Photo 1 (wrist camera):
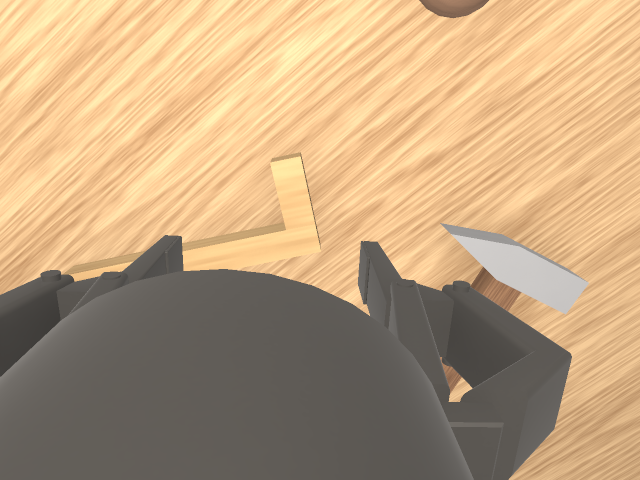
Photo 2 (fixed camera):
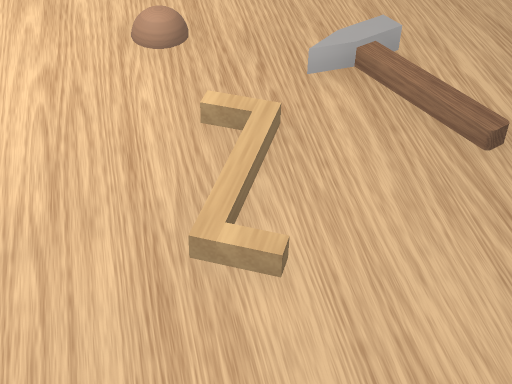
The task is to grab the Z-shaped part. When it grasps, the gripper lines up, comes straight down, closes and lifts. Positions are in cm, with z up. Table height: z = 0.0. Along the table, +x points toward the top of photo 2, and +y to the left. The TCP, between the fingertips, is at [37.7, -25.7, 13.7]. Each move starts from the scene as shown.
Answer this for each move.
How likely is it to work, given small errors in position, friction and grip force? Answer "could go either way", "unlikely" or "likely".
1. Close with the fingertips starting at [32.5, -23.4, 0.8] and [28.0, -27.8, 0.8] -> could go either way
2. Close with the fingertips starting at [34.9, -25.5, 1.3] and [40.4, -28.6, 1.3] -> likely
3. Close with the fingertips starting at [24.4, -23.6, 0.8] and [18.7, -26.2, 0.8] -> unlikely
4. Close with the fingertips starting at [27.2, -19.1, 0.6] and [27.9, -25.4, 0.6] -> unlikely
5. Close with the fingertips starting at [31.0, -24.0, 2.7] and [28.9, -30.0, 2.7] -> unlikely
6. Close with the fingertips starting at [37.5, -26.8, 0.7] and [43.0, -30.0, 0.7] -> unlikely
